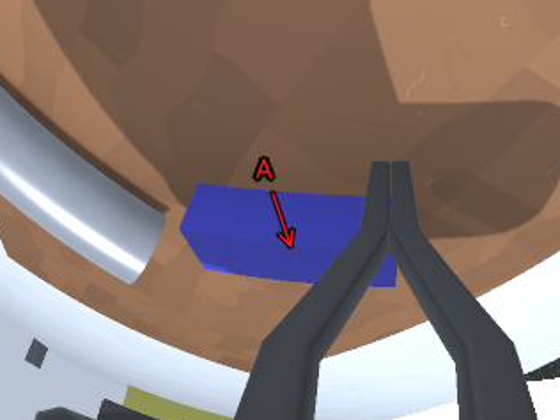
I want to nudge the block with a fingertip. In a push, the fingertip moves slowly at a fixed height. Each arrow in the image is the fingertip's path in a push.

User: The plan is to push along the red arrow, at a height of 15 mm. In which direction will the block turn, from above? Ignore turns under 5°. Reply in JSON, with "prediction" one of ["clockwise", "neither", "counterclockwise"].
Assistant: {"prediction": "neither"}
